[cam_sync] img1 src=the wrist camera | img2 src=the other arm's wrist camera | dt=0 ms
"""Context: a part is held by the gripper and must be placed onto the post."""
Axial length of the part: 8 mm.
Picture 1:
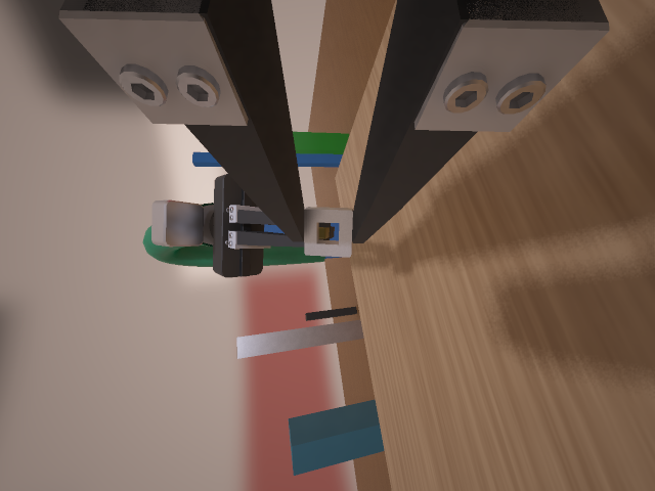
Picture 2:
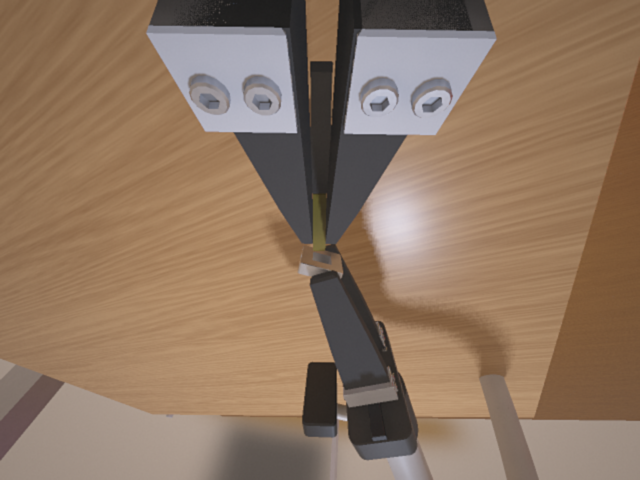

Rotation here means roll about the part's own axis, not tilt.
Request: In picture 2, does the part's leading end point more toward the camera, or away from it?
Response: toward
